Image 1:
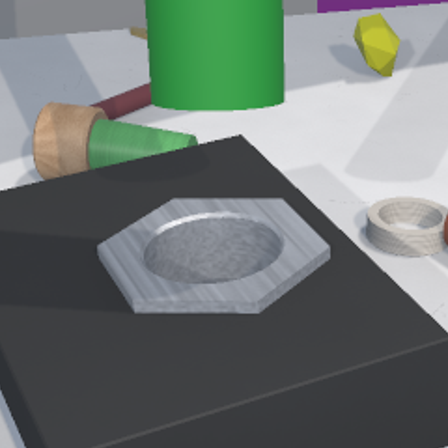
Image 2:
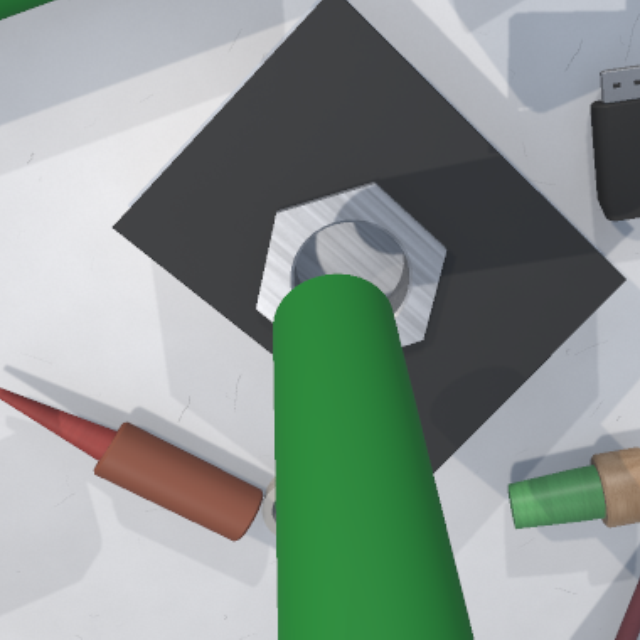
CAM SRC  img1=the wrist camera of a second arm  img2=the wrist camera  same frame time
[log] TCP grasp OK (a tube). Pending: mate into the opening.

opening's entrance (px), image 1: (212, 246)
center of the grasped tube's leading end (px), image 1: (218, 101)
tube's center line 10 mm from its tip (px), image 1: (216, 48)
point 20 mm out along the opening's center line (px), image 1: (202, 161)
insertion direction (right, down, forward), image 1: [0.05, 0.78, 0.63]
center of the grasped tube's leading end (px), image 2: (334, 325)
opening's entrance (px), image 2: (352, 279)
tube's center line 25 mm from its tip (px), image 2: (344, 398)
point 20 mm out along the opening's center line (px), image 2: (355, 303)
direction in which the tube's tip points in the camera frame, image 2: [-0.21, -0.48, 0.85]
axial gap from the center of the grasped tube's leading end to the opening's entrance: 33.5 mm
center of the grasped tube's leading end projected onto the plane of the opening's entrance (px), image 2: (332, 280)
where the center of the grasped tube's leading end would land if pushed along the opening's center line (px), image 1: (233, 249)
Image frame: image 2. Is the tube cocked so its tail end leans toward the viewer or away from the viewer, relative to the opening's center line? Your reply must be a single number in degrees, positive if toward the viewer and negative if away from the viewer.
-15
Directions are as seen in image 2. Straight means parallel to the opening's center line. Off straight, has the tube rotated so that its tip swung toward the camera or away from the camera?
Toward the camera
